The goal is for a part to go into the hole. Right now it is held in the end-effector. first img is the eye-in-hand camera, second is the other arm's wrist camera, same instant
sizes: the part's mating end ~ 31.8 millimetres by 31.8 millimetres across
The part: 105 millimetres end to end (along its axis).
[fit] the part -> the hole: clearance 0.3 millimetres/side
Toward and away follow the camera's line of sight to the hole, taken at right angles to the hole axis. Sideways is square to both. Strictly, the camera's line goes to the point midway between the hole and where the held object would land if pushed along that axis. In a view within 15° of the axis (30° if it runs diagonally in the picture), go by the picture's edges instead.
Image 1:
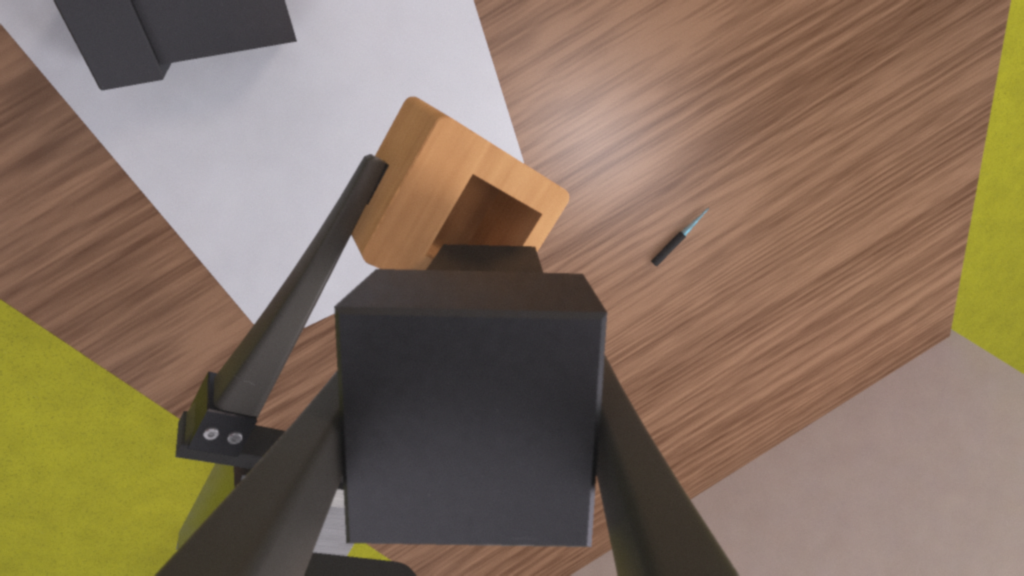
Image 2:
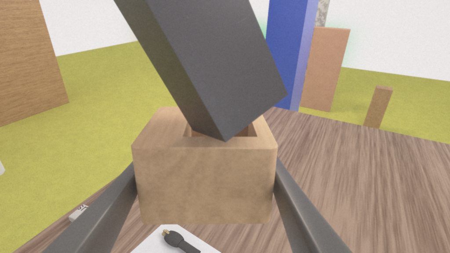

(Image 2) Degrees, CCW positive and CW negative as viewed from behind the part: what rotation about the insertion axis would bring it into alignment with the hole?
-30°
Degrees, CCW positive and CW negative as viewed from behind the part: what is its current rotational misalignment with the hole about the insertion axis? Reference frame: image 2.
30°
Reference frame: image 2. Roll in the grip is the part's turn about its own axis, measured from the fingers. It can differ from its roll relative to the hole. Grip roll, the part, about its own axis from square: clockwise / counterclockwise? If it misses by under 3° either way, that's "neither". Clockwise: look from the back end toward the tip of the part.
neither
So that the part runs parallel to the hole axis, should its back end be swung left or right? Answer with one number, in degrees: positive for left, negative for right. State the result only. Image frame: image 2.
-28
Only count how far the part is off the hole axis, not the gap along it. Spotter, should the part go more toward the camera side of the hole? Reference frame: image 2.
No
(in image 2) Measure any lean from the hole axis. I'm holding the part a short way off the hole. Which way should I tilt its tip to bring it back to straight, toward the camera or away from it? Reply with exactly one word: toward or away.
toward
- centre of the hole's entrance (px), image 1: (485, 234)
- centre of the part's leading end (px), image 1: (488, 289)
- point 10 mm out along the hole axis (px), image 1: (496, 244)
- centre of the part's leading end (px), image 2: (236, 114)
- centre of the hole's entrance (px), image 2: (220, 123)
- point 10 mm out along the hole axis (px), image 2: (220, 103)
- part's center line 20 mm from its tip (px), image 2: (214, 71)
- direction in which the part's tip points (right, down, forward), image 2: [0.45, 0.82, 0.35]
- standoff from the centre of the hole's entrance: 10 mm
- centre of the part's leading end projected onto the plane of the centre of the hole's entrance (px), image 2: (235, 136)
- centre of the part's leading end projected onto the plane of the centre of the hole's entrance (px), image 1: (478, 277)
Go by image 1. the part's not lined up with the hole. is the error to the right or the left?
to the left
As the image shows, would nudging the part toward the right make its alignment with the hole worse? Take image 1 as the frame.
No
